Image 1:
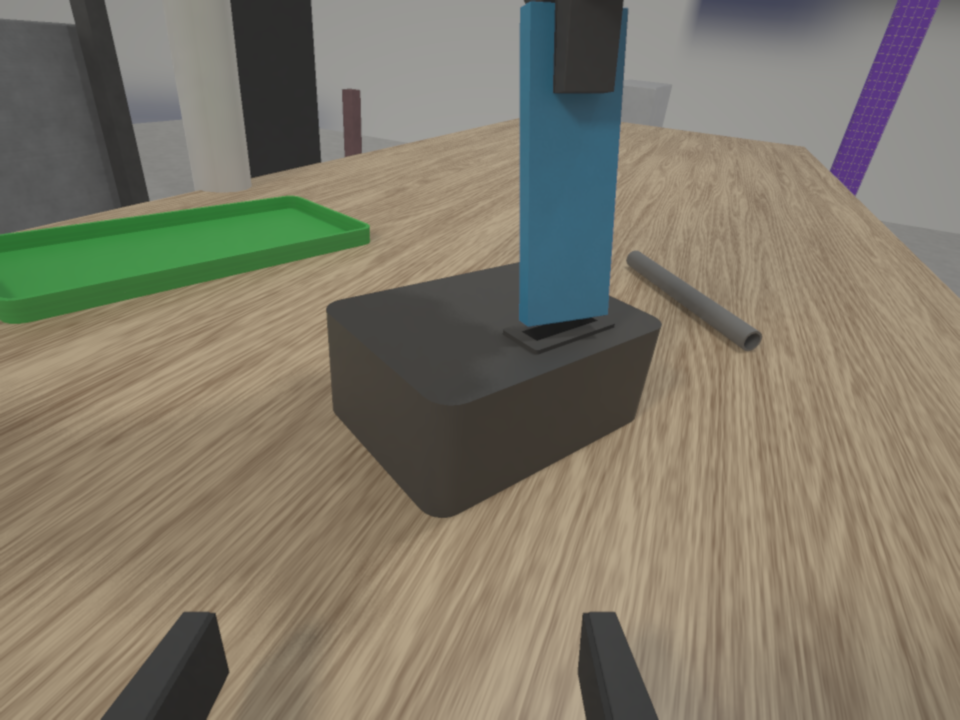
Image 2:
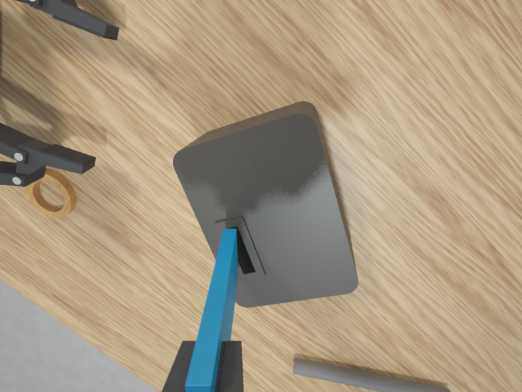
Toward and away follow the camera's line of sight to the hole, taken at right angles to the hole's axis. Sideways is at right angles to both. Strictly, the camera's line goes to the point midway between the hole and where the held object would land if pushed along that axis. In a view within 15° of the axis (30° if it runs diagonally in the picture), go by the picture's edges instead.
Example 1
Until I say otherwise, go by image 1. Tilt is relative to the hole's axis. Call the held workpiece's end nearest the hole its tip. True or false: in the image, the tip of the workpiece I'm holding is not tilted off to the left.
True
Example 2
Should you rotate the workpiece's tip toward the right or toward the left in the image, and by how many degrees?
Toward the left, 7.8°
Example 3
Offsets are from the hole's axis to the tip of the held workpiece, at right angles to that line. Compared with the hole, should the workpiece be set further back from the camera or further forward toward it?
Further back
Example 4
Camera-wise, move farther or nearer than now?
Farther
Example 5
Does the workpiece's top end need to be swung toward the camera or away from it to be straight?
The top end needs to be swung toward the camera.
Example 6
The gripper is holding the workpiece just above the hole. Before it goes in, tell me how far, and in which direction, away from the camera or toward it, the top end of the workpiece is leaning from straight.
6.5 degrees, away from the camera
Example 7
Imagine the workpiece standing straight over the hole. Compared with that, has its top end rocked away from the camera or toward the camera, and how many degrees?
Away from the camera, 6.5 degrees.
